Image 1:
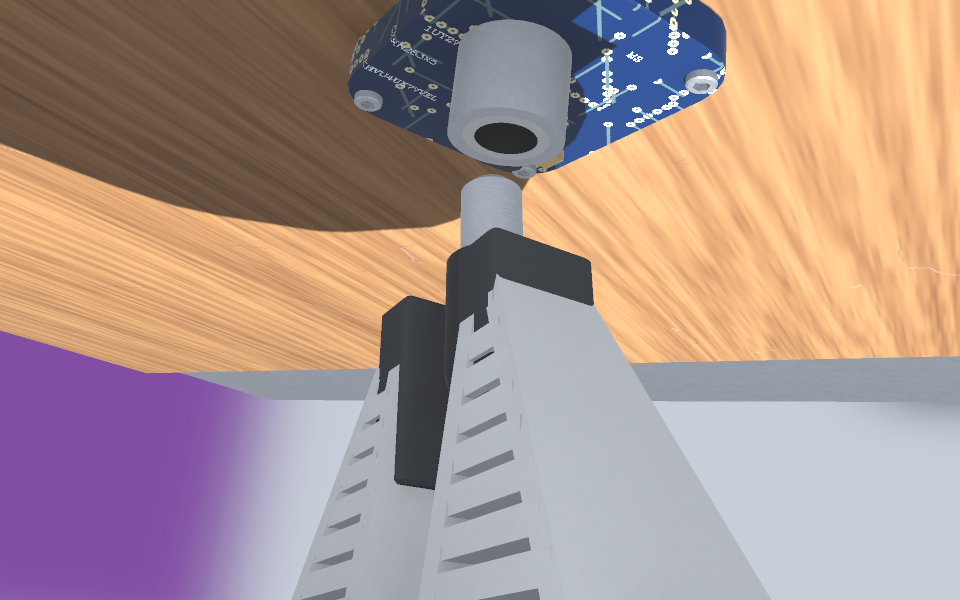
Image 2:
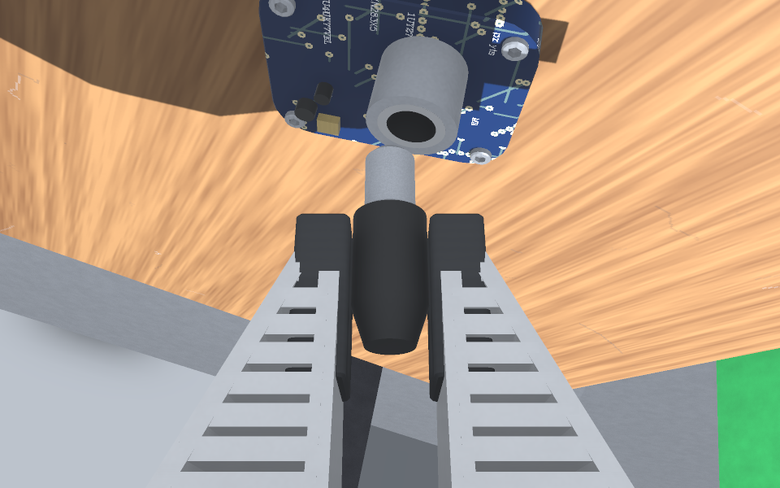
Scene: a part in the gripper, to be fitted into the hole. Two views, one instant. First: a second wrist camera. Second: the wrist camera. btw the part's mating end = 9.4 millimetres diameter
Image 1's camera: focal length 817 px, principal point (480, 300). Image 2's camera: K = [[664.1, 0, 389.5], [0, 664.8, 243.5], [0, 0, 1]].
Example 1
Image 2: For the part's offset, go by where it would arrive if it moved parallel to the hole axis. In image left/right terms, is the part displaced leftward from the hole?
Yes

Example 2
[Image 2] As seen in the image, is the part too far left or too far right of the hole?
Too far left

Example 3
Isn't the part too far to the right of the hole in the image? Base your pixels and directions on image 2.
No

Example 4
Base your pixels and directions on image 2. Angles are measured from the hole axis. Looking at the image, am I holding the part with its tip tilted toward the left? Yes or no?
Yes

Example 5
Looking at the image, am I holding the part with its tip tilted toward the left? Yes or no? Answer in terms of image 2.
Yes
